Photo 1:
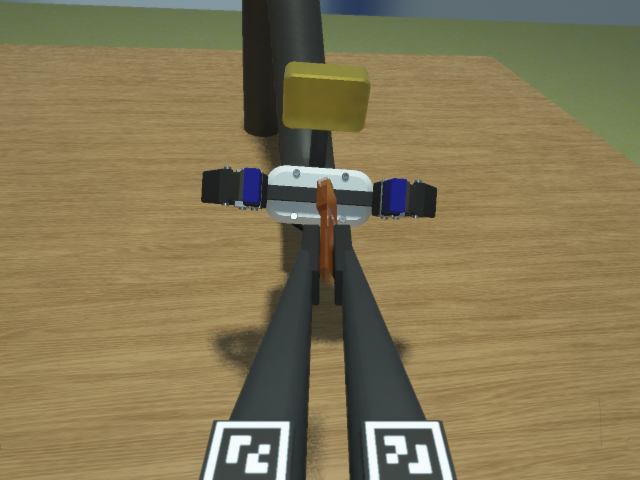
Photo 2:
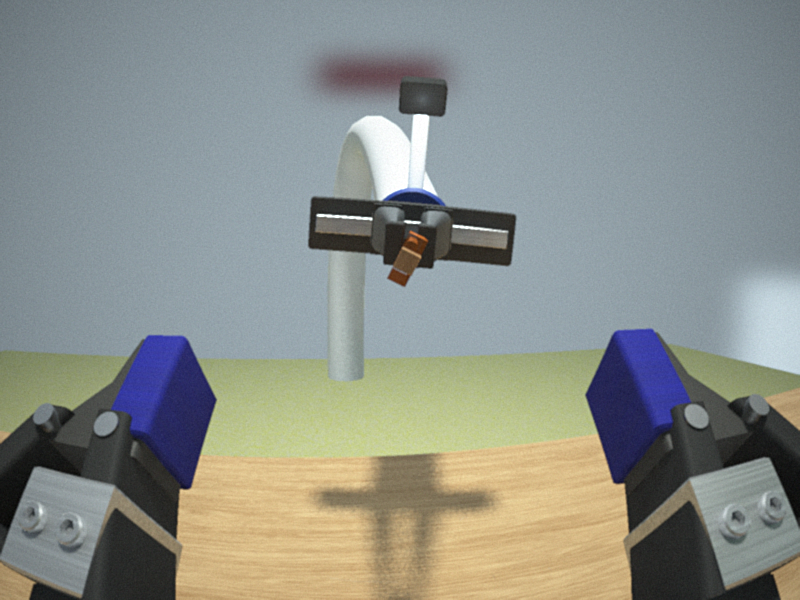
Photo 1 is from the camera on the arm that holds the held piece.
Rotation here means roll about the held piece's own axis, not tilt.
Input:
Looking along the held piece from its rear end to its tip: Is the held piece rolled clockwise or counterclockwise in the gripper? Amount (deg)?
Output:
counterclockwise, 21 degrees

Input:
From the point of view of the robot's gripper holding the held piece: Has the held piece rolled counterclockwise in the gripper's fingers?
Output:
yes

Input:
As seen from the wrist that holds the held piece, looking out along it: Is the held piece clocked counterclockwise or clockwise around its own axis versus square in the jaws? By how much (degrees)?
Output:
counterclockwise, 21 degrees

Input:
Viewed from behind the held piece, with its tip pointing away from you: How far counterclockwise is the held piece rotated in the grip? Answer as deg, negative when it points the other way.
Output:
+21
